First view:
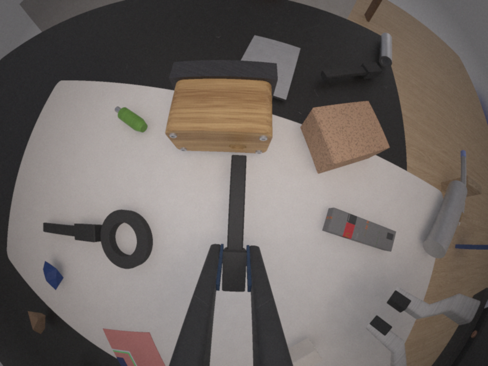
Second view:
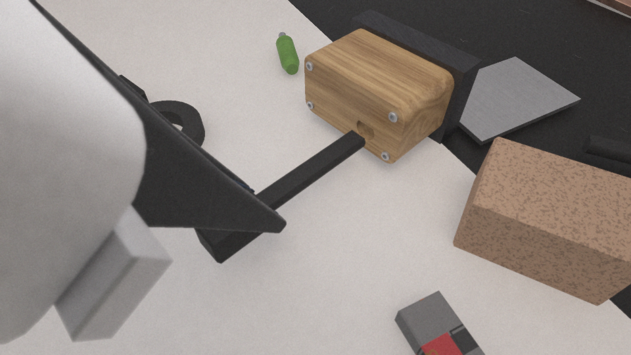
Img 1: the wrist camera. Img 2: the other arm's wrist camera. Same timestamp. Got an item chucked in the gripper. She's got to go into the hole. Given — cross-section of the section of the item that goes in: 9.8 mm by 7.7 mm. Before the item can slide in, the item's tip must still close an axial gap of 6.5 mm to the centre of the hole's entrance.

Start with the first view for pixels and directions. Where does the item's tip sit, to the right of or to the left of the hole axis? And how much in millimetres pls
1.2 mm right

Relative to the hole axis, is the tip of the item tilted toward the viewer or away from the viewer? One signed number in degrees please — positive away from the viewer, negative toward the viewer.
0
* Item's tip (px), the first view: (239, 156)
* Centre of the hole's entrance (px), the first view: (237, 146)
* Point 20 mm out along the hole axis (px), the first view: (236, 176)
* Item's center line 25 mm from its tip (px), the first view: (237, 195)
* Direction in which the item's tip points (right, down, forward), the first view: [0.04, -0.98, 0.19]
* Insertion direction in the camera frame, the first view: [0.04, -0.98, 0.18]
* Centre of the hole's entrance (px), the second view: (364, 130)
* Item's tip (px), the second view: (357, 138)
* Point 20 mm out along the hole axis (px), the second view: (335, 151)
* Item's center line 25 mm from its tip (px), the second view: (319, 165)
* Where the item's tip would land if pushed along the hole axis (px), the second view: (366, 131)
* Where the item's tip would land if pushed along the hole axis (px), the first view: (239, 146)
